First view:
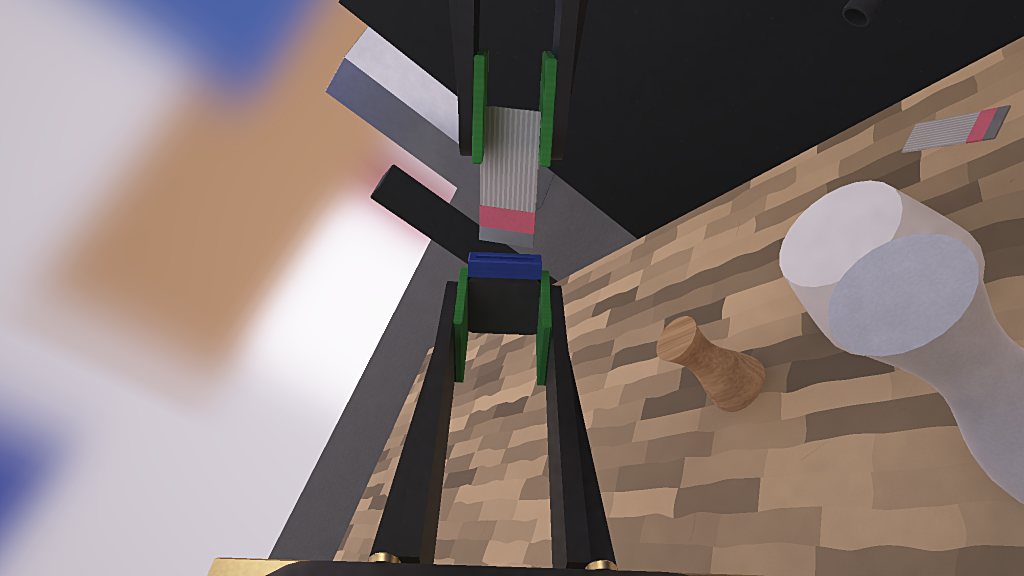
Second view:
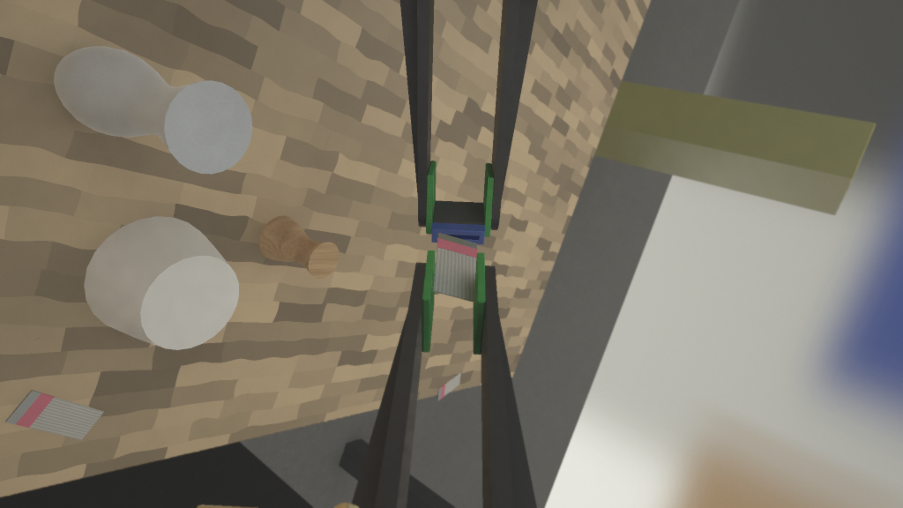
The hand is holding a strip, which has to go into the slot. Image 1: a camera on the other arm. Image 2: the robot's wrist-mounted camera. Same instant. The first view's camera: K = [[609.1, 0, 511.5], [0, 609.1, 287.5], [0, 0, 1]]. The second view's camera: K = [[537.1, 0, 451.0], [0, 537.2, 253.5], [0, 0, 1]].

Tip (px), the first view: (506, 243)
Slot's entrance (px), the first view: (505, 257)
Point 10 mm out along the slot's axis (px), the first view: (506, 223)
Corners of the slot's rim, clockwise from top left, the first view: (476, 254), (533, 256), (533, 259), (476, 257)
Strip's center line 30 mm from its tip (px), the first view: (510, 132)
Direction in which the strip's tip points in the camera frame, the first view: [-0.04, 0.87, 0.50]
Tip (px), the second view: (457, 239)
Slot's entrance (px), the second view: (457, 237)
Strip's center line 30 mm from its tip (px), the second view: (456, 286)
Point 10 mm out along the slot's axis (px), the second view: (457, 252)
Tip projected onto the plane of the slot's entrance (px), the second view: (457, 231)
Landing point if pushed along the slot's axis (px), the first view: (505, 261)
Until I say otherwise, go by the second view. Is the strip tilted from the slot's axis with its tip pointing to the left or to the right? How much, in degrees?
0 degrees
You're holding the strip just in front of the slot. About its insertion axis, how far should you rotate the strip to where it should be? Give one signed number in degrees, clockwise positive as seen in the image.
-15°
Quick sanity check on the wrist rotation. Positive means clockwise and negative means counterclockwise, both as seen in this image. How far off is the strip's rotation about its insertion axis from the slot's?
15°
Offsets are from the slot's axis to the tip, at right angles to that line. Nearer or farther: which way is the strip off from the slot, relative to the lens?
Nearer
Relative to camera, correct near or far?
Far
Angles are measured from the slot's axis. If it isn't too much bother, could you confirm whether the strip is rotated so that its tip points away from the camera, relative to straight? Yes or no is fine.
Yes
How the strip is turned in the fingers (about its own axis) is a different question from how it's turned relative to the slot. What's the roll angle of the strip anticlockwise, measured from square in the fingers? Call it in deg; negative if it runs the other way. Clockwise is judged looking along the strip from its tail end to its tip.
-15
